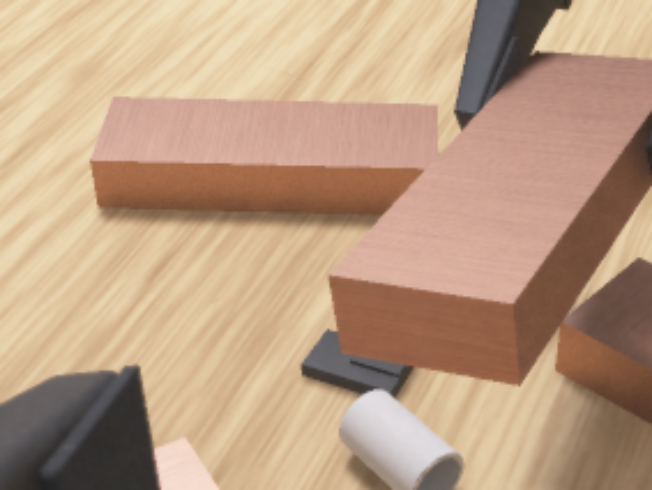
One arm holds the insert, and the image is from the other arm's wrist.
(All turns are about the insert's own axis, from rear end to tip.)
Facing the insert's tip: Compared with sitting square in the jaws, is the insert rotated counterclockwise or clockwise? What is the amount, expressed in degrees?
counterclockwise, 4°

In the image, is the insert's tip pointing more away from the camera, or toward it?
toward
